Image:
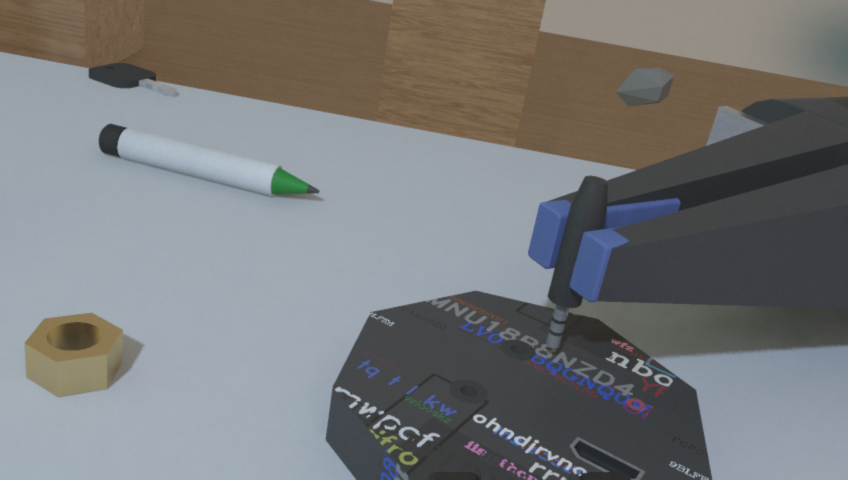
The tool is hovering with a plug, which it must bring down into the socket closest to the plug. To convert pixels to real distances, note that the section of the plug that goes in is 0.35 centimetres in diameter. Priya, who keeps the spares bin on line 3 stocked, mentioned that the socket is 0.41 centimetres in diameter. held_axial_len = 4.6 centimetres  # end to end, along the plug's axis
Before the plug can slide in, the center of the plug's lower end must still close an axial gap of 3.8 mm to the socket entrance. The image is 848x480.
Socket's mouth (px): [518, 349]
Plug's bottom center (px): [552, 346]
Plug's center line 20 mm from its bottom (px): [570, 278]
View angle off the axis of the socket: 59 degrees
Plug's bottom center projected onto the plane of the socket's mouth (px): [548, 358]
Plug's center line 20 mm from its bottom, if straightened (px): [570, 278]
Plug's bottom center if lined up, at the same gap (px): [521, 337]
